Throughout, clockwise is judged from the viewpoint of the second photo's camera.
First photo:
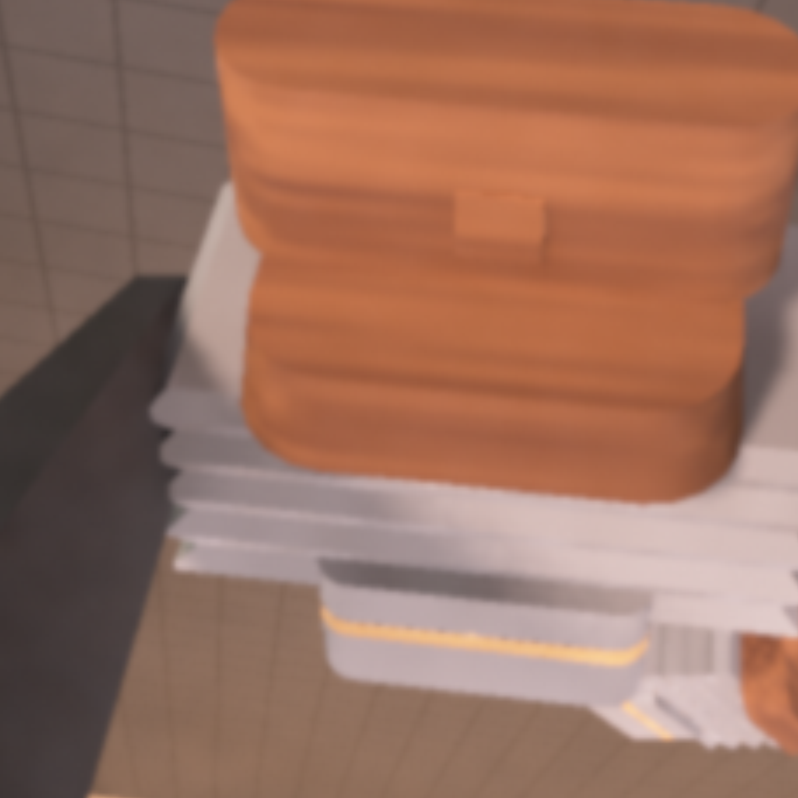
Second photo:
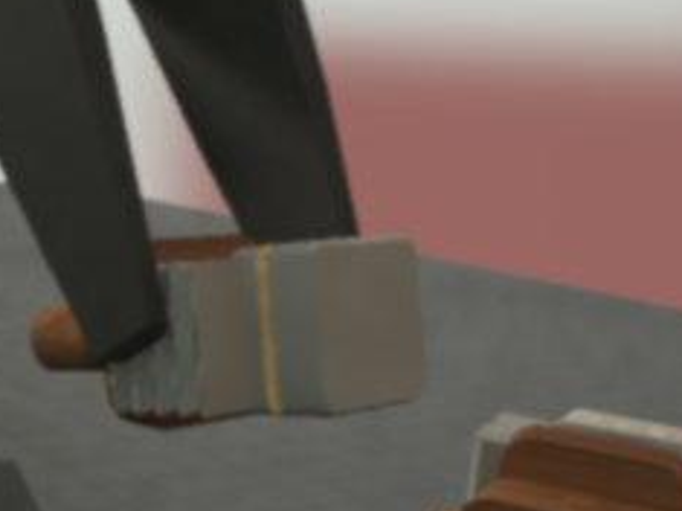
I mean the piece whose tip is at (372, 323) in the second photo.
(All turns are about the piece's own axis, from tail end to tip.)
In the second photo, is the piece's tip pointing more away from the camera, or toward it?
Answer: Toward

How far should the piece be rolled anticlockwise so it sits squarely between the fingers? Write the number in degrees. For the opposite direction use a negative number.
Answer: -6
